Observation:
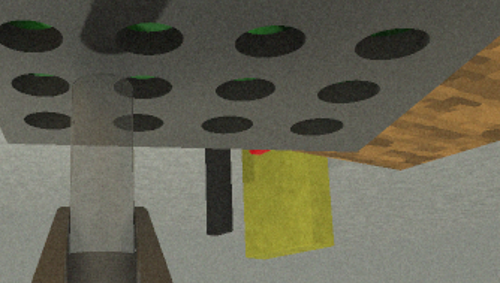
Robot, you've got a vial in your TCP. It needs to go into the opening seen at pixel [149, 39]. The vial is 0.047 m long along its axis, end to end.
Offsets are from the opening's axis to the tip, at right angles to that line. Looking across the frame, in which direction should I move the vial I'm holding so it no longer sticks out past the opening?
To the right.
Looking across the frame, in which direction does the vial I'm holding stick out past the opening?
To the left.
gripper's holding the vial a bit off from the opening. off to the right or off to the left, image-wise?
to the left
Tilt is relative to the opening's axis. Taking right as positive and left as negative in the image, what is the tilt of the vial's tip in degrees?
-2°
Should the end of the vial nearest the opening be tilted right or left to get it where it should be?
right
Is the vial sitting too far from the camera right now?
Yes
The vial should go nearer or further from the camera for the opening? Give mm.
Nearer, 9 mm.
